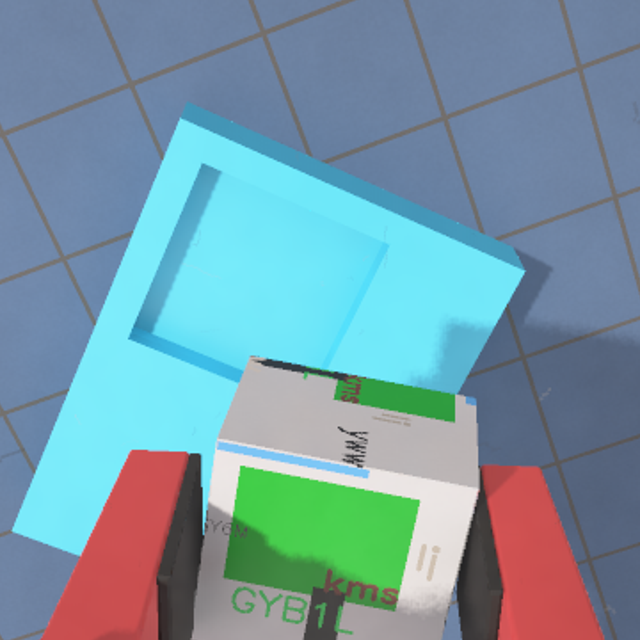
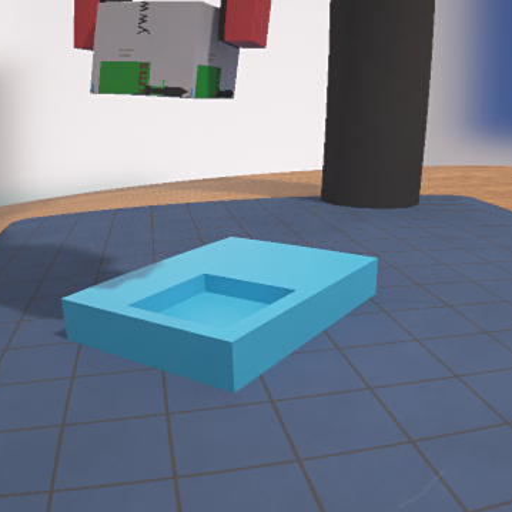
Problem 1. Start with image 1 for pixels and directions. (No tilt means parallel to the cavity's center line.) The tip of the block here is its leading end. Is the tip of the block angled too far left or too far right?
Too far right
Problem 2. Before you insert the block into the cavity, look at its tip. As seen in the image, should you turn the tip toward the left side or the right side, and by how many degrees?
The left side, 7 degrees
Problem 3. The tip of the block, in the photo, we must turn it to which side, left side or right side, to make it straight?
left
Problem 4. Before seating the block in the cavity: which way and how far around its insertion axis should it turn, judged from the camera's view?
clockwise 15°
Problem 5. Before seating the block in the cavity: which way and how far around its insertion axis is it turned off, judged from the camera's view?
counterclockwise 15°
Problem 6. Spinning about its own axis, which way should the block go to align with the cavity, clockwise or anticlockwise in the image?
It should go clockwise.
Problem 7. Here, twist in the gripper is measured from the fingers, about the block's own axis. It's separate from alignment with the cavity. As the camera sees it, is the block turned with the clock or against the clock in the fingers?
with
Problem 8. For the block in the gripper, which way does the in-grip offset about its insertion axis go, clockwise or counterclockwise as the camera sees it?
clockwise
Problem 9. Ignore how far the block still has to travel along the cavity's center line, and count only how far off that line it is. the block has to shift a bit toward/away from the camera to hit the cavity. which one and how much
toward, 5.0 mm
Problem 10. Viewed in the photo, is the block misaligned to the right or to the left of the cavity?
Right
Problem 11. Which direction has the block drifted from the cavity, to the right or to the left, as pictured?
It has drifted to the right.
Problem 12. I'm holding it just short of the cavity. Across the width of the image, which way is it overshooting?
To the right.
